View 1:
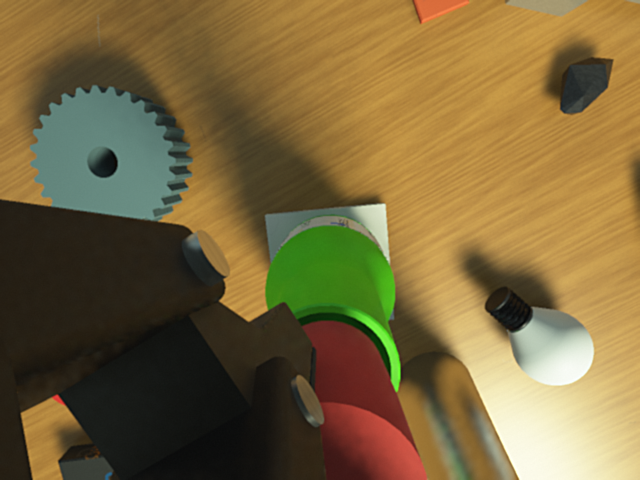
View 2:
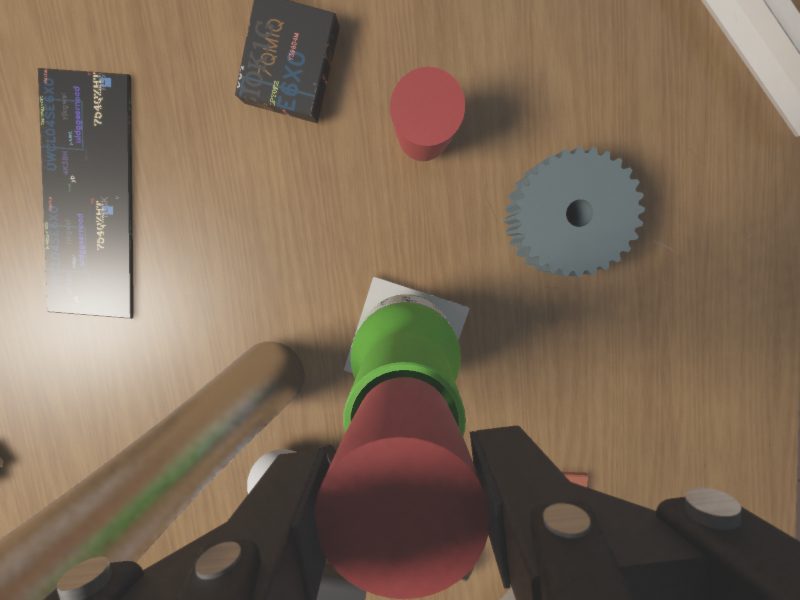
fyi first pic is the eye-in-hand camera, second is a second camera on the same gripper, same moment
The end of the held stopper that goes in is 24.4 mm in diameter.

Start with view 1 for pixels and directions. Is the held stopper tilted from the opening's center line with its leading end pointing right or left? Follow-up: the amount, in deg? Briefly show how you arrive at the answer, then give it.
Leading end at (327, 373)
20 mm back along its center line: (326, 433)
If it were straight, that would be at (325, 433)
The difference has a component of 0.4 px right
At about 6.51 px/mm, that's 0.4 / 6.51 = 0.1 mm
Its back end leans asin(0.1 / 20) = 0° that way
Answer: 0°
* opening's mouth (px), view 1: (327, 373)
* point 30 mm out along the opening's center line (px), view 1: (324, 476)
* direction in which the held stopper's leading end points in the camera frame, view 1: [0.03, -0.18, 0.98]
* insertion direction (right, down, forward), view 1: [0.03, -0.18, 0.98]
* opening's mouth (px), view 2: (404, 422)
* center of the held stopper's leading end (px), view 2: (404, 422)
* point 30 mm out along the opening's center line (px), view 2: (402, 503)
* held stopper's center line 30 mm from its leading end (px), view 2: (401, 505)
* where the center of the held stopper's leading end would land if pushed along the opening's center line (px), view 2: (404, 422)
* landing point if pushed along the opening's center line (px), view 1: (327, 373)
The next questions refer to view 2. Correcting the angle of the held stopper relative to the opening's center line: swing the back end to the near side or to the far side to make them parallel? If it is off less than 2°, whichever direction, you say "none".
none
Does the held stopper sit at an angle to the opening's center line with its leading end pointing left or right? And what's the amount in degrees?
0°
